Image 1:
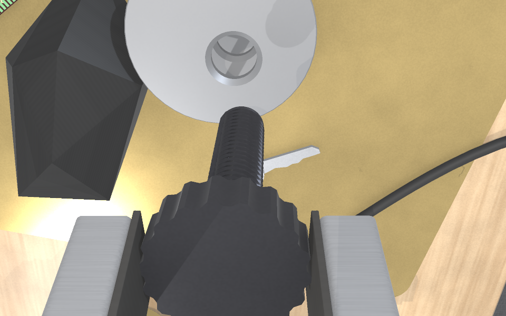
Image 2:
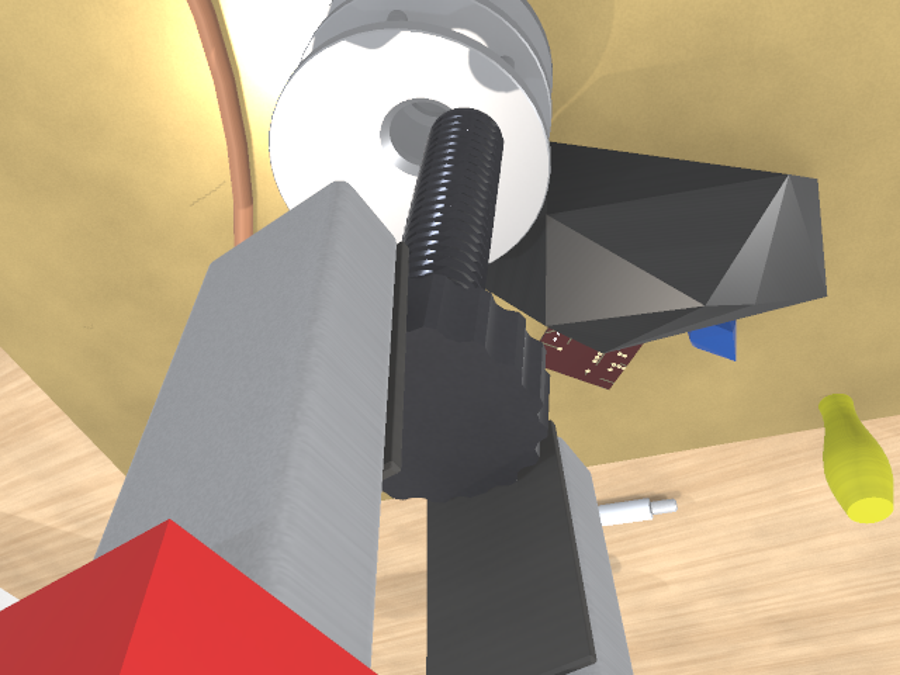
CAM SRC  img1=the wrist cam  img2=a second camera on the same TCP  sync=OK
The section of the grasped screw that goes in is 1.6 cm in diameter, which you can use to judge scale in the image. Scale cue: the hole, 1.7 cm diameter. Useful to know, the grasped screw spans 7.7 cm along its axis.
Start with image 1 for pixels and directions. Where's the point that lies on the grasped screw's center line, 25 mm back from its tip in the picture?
(237, 160)

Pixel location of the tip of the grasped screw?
(241, 126)

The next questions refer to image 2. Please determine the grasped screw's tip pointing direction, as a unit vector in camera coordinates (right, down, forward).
[0.11, -0.69, 0.71]

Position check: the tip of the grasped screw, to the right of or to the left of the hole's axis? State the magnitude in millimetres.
9.2 mm right

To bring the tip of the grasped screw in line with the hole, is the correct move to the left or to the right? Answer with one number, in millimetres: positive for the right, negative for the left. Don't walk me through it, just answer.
-9.2

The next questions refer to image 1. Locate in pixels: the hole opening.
(233, 59)

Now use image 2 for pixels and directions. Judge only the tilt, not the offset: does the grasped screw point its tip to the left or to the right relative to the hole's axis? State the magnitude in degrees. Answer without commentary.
0.3 degrees right

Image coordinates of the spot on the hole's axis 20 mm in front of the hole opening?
(412, 184)

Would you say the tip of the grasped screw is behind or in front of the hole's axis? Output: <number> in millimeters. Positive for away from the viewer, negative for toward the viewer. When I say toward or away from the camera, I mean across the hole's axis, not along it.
-14.2

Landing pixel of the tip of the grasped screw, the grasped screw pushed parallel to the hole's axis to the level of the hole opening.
(474, 93)

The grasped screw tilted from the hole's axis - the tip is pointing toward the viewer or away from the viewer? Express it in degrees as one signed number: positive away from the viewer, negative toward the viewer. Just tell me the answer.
-2.1

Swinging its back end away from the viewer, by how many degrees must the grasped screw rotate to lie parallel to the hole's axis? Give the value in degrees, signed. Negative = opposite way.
-2.1

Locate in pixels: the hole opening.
(423, 139)

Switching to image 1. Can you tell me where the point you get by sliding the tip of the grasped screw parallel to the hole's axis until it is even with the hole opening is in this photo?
(243, 101)

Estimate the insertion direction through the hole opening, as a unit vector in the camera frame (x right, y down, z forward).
[0.01, -0.50, 0.86]

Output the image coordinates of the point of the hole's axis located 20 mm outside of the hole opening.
(231, 79)

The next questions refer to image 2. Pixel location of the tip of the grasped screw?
(466, 140)

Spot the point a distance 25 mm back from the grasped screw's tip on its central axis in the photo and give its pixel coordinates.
(452, 210)

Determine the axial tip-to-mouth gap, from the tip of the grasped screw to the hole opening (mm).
21.3

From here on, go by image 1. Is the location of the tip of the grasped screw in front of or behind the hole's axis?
behind

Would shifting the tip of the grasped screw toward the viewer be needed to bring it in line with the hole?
yes
